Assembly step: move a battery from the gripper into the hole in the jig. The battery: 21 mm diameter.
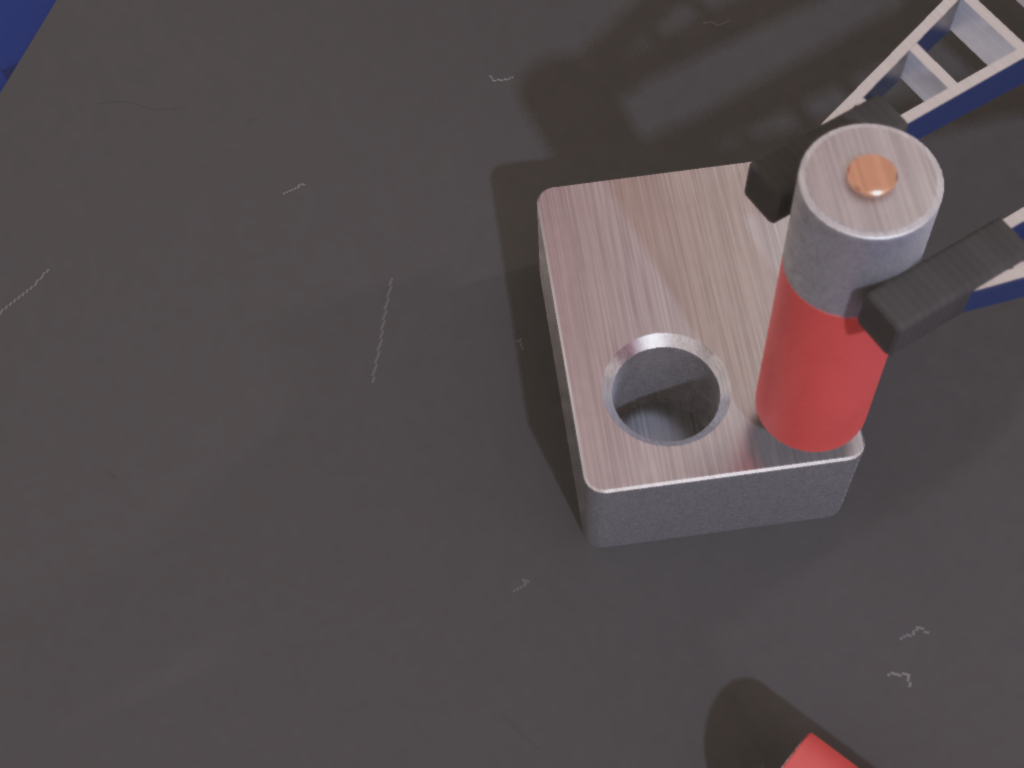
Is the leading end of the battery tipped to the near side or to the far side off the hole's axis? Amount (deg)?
0 degrees
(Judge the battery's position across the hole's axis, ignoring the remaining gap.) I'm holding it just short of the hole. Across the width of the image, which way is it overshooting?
To the right.
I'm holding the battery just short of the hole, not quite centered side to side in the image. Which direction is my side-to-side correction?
Leftward.
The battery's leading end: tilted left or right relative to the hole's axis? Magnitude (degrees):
right, 1 degree
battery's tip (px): [810, 403]
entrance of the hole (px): [666, 388]
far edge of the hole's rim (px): [677, 343]
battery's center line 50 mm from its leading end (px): [850, 255]
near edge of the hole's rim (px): [655, 435]
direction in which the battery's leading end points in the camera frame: [0.06, 0.48, 0.88]
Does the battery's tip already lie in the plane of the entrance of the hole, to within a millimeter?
no
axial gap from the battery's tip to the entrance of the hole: 8.0 mm
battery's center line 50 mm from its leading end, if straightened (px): [856, 254]
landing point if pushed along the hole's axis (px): [805, 422]
